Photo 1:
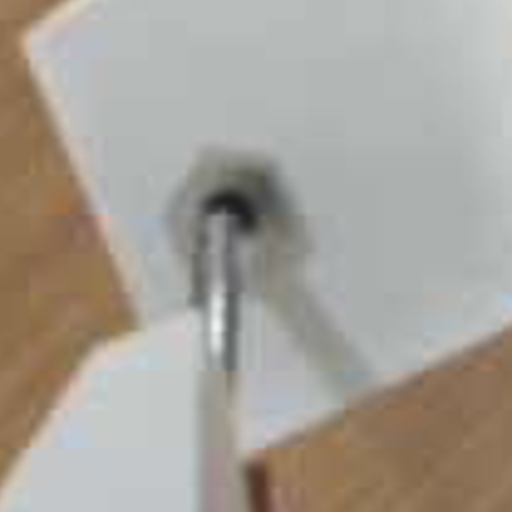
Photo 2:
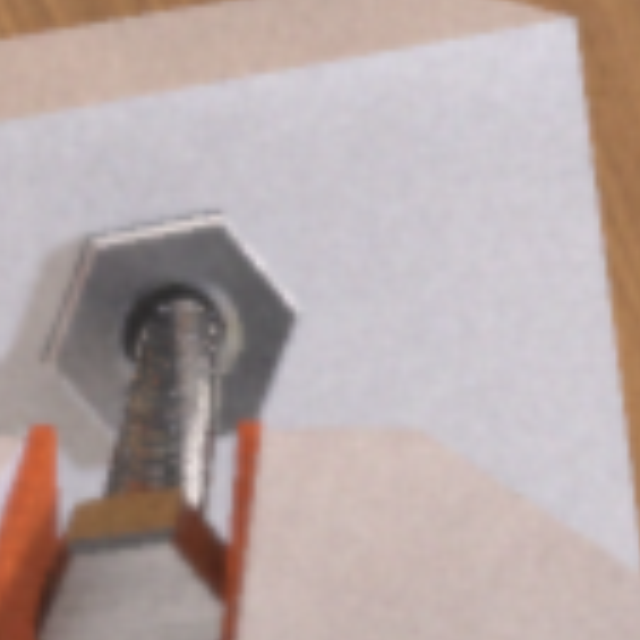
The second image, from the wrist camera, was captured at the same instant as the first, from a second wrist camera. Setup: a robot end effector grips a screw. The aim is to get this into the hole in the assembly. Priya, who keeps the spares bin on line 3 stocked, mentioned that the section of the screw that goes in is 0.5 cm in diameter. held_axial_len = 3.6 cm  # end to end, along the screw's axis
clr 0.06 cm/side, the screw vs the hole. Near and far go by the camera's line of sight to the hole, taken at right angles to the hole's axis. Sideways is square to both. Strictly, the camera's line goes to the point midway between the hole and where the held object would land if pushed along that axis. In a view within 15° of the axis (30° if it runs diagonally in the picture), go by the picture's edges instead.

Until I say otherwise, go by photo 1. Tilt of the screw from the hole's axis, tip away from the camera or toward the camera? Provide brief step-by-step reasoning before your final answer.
Tip at (220, 232)
10 mm back along its center line: (214, 299)
If it were straight, that would be at (199, 278)
The difference has a component of 12.8 px away from the camera
At about 10.49 px/mm, that's 12.8 / 10.49 = 1.2 mm
Its tail end leans asin(1.2 / 10) = 7° that way, so its tip points toward the camera
Answer: toward
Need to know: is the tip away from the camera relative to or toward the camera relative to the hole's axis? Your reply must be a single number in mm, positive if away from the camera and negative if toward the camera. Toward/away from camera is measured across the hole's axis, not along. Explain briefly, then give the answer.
Photo 1: tip at (220, 232), hole at (227, 222)
Photo 2: tip at (183, 341), hole at (176, 339)
Let g be the gap along the axis, d the offset away from photo 1's camera, and s the offset to the right in photo 1
s ≈ -0.3 mm
In photo 1 it looks 1.2 mm out along the axis: 0.43 g + 0.9 d = 1.2
In photo 2 it looks 0.3 mm out along the axis: 0.3 g - 0.94 d + 0.19 s = 0.3
Solving: g = 2.1 mm, d = 0.3 mm
Answer: 0.3
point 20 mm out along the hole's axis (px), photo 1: (185, 319)
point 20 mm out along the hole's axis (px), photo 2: (250, 435)
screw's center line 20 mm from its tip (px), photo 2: (160, 474)
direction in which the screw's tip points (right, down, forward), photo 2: [0.01, -0.20, 0.98]
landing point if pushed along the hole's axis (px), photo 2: (176, 332)
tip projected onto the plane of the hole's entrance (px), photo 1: (224, 223)
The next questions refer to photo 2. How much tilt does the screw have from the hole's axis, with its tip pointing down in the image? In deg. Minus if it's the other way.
-4
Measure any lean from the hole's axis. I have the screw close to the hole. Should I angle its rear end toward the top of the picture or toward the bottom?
Top
